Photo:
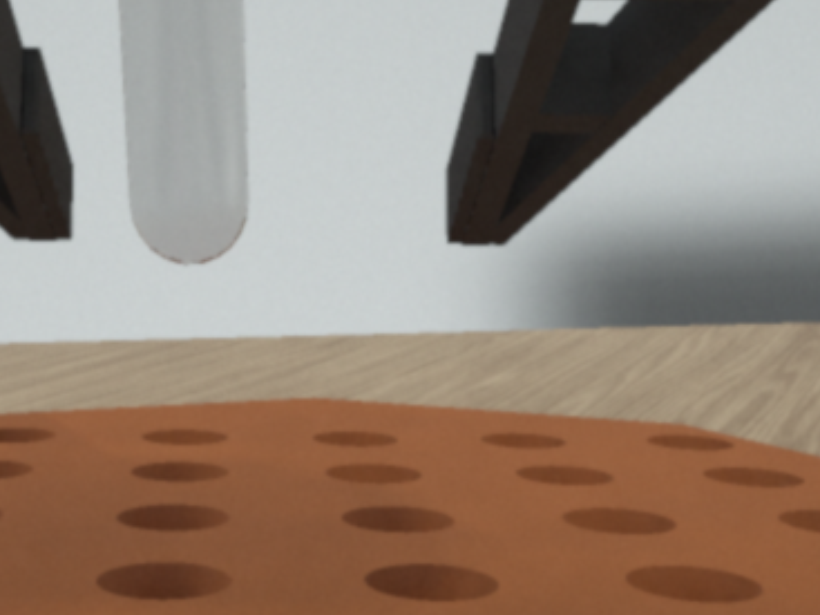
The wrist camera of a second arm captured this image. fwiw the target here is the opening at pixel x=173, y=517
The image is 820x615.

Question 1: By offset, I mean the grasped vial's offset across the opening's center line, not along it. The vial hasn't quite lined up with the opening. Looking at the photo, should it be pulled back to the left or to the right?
It should be pulled back to the left.

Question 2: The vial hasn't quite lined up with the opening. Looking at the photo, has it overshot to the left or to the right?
It has overshot to the right.

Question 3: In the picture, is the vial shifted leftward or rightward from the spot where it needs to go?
It's shifted rightward.

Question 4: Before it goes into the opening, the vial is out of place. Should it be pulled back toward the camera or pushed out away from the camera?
Pushed out

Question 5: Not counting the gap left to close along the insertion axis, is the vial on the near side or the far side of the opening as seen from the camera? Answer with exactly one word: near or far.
near

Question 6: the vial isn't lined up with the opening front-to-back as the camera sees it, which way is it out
forward, toward the camera

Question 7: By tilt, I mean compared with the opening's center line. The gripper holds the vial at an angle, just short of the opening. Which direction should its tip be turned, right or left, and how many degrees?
Left, 2 degrees

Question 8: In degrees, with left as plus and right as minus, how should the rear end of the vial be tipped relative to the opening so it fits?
-2°

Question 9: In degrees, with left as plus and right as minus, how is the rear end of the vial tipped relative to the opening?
+2°
